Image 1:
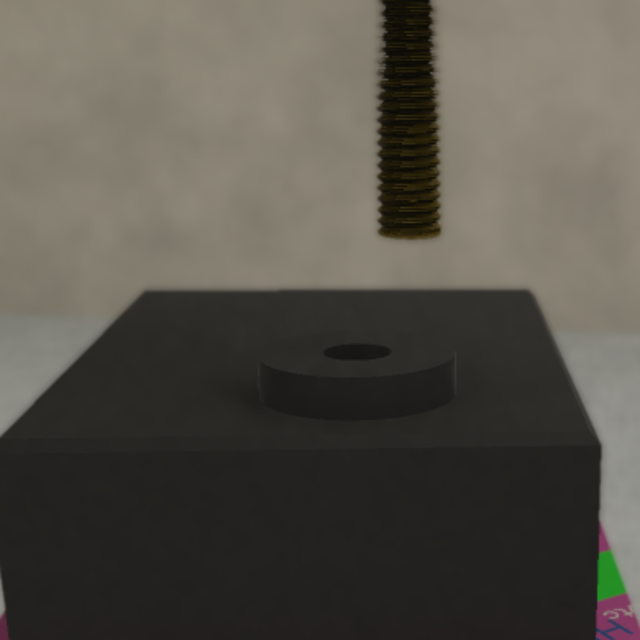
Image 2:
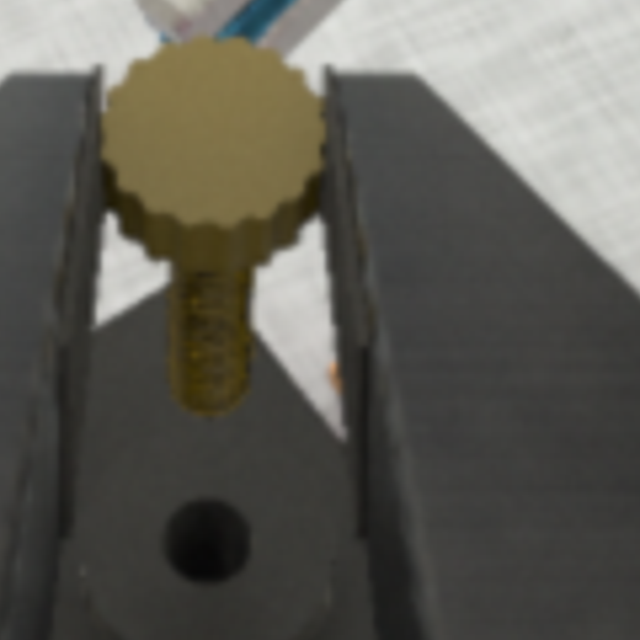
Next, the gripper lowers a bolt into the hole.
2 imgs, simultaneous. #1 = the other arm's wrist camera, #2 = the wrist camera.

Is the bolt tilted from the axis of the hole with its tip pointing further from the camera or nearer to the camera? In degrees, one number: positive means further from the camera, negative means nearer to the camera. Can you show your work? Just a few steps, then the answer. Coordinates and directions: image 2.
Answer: If it were straight, the bolt would be seen about 28° from end-on
It's seen about 29° from end-on
Its tail end leans 29 - 28 = 1° further from the camera, so its tip points nearer to the camera
Answer: -1
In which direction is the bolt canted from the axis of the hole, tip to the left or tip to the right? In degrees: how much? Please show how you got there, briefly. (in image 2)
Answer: Tip at (209, 381)
30 mm back along its center line: (213, 136)
If it were straight, that would be at (209, 144)
The difference has a component of 4.5 px to the right
At about 16.06 px/mm, that's 4.5 / 16.06 = 0.3 mm
Its tail end leans asin(0.3 / 30) = 1° that way, so its tip points to the left
Answer: 1 degree left
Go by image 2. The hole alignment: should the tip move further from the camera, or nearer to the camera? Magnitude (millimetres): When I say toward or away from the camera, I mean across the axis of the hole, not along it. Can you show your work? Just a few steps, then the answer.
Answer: Image 2: tip at (209, 381), hole at (207, 540)
Image 1: tip at (409, 234), hole at (357, 351)
Let g be the gap along the axis, d the offset away from image 2's camera, and s the offset to the right in image 2
s ≈ 0.2 mm
In image 2 it looks 10.7 mm out along the axis: 0.42 g + 0.91 d = 10.7
In image 1 it looks 10.4 mm out along the axis: 0.97 g - 0.14 d - 0.19 s = 10.4
Solving: g = 11.7 mm, d = 6.4 mm
Answer: 6.4 mm nearer
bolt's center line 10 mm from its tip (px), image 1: (408, 118)
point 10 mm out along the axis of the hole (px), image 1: (353, 246)
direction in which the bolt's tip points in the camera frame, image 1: [-0.03, 0.93, 0.36]
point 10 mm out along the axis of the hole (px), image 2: (207, 476)
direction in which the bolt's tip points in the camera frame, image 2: [-0.01, 0.71, 0.70]
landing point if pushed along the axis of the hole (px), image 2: (209, 458)
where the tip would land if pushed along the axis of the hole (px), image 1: (412, 361)
